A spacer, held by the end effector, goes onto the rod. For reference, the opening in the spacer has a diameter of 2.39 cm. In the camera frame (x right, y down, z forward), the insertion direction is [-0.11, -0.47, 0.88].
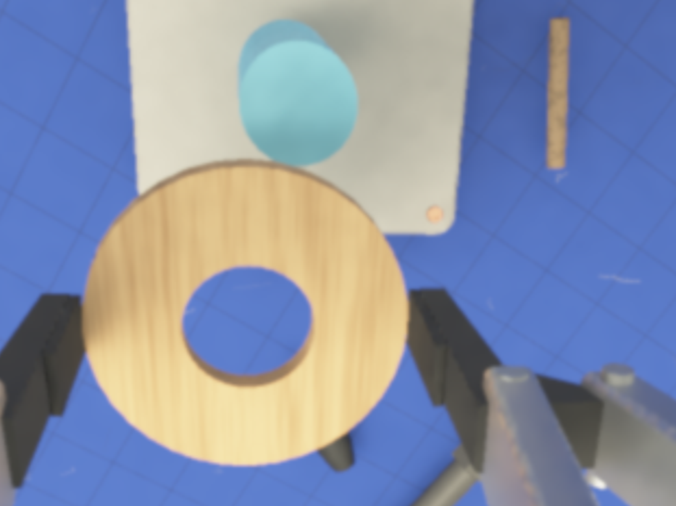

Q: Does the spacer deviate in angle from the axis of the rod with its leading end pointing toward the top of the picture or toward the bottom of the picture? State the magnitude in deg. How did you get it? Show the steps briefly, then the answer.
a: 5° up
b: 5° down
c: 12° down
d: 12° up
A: Leading end at [247, 316]
10 mm back along its center line: [250, 340]
If it were straight, that would be at [248, 336]
The difference has a component of 4.3 px toward the bottom of the picture
At about 5.4 px/mm, that's 4.3 / 5.4 = 0.8 mm
Its tail end leans asin(0.8 / 10) = 5° that way, so its leading end points toward the top of the picture
So: a
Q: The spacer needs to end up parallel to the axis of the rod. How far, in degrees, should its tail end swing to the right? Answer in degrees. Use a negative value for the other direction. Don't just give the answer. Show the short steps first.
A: Leading end at [247, 316]
10 mm back along its center line: [250, 340]
If it were straight, that would be at [248, 336]
The difference has a component of 2.2 px to the right
At about 5.76 px/mm, that's 2.2 / 5.76 = 0.4 mm
Its tail end leans asin(0.4 / 10) = 2° that way, so its leading end points to the left
So: -2
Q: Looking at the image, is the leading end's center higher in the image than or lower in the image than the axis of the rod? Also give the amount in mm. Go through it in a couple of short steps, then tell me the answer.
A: Leading end at [247, 316], rod at [298, 105]
Gap along the axis ≈ 23.6 mm
Pushed straight on, it lands at [246, 277]
Its miss has a component of 170.9 px toward the bottom of the picture
Scale that way ≈ 5.14 px/mm
Offset = 170.9 / 5.14 = 33.2 mm
So: lower, 33.2 mm
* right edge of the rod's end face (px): [357, 104]
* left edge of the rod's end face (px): [238, 106]
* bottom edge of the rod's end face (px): [300, 166]
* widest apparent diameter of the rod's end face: 126 px
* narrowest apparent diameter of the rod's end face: 118 px
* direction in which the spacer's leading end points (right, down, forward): [-0.15, -0.54, 0.83]
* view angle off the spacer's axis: 24°
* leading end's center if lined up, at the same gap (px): [306, 126]
